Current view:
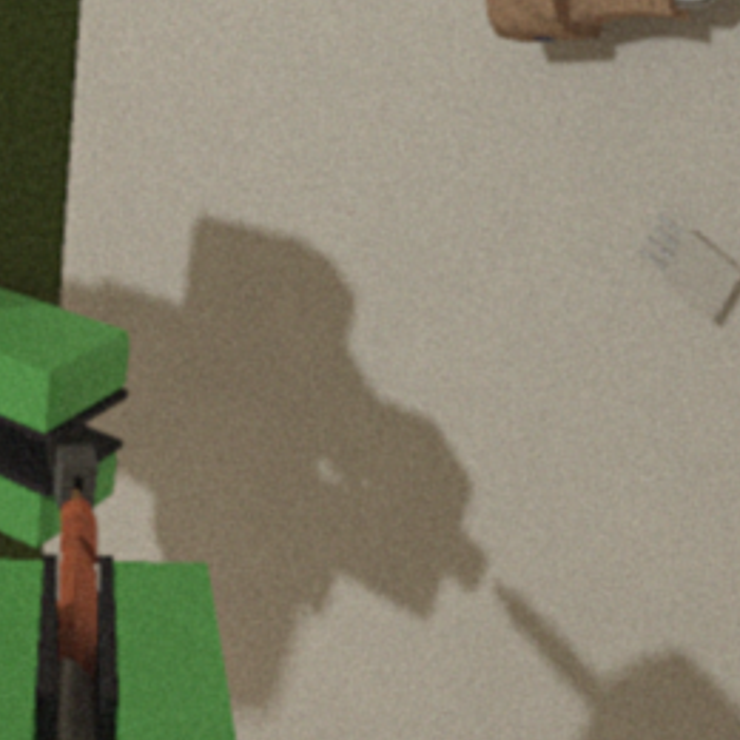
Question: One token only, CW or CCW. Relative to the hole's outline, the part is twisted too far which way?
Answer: CCW
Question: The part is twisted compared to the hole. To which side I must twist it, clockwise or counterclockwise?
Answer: Clockwise
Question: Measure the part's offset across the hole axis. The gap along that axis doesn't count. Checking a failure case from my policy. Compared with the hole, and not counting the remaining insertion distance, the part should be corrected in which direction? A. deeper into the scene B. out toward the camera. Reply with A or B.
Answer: A
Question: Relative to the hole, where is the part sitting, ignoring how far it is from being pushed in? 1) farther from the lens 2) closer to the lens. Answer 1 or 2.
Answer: 2
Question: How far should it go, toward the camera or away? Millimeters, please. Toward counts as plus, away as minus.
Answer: -1 mm
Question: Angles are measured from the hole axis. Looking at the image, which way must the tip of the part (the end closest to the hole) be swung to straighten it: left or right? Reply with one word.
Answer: left
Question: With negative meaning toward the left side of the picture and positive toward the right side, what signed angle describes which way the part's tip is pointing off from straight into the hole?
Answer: +7.7°
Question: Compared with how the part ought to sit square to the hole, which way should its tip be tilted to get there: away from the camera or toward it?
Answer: Toward it
